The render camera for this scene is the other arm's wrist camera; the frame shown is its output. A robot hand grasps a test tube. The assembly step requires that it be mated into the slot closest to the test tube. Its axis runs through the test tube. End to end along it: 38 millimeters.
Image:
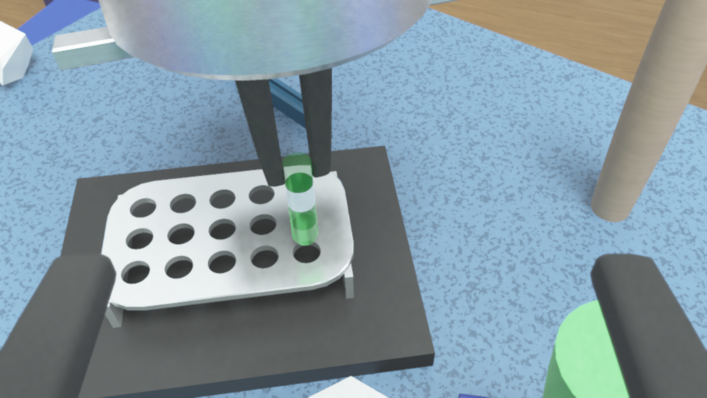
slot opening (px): (306, 251)
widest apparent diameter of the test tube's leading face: 23 px
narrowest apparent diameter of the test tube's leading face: 18 px
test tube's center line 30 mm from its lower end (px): (298, 180)
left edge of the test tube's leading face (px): (294, 237)
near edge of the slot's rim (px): (308, 263)
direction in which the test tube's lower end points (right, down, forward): [0.02, 0.66, 0.75]
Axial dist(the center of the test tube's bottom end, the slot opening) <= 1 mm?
no
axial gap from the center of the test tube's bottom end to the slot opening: 9.3 mm
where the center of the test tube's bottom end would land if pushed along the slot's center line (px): (307, 251)
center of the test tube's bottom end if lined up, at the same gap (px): (304, 236)
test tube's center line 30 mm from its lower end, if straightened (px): (298, 179)
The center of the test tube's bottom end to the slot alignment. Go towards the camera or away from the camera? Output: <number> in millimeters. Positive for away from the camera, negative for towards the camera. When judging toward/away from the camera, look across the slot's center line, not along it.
-0.2
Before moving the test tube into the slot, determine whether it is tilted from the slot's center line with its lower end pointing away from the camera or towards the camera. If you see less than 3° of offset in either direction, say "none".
none
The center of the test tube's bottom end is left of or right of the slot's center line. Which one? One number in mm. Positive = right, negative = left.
0.3
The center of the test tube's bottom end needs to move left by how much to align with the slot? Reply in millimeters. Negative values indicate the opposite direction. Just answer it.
0.3
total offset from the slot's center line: 0.4 mm
